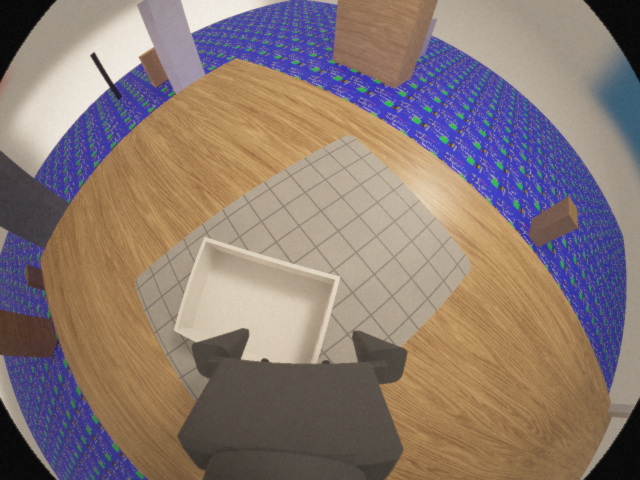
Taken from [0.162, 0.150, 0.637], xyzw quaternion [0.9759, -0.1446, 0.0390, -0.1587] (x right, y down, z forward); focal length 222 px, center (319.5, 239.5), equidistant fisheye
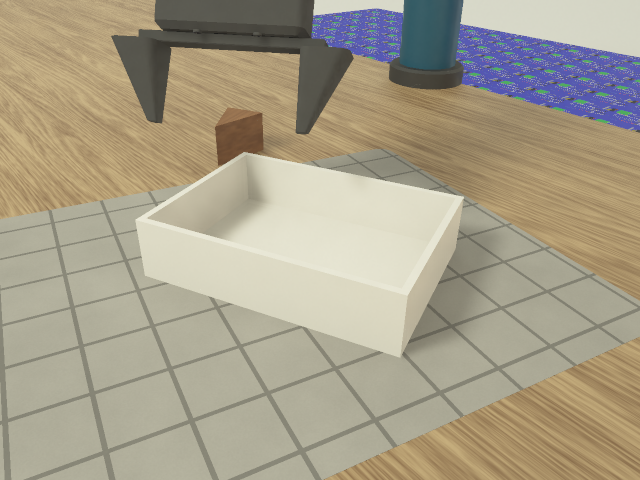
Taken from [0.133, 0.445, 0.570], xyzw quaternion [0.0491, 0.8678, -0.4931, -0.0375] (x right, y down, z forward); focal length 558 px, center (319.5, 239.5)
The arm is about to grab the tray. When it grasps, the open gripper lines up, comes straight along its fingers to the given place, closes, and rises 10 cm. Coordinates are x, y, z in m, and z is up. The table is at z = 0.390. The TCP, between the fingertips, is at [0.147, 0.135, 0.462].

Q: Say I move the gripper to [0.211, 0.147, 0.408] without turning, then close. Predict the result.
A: It's held firmly, and lifts cleanly.

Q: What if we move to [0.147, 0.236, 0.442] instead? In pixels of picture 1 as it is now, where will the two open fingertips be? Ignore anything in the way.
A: [232, 228] and [314, 228]
